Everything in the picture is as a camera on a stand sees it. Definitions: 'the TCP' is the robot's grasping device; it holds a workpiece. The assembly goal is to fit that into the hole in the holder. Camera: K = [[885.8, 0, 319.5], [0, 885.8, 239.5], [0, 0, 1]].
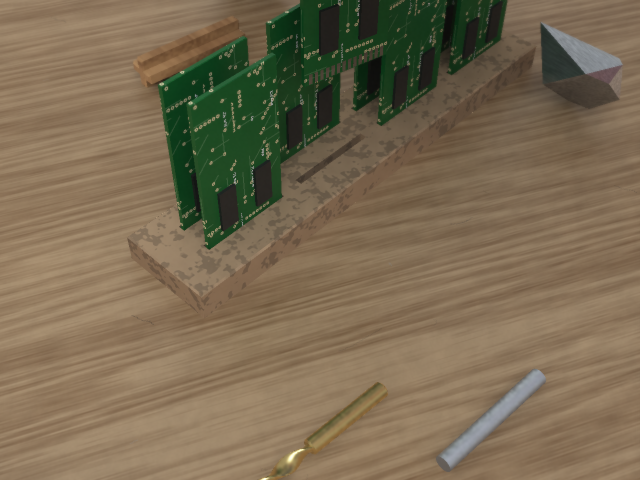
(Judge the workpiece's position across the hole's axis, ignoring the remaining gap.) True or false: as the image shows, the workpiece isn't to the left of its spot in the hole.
True
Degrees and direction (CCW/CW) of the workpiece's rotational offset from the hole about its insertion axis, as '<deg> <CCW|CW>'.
13.0 CW
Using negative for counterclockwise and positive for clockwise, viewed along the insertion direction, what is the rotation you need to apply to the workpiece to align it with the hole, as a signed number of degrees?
-13.0°
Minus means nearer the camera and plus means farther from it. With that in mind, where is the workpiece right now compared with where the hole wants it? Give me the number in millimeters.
+5.5 mm
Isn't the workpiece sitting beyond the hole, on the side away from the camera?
Yes
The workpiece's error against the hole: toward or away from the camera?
Away
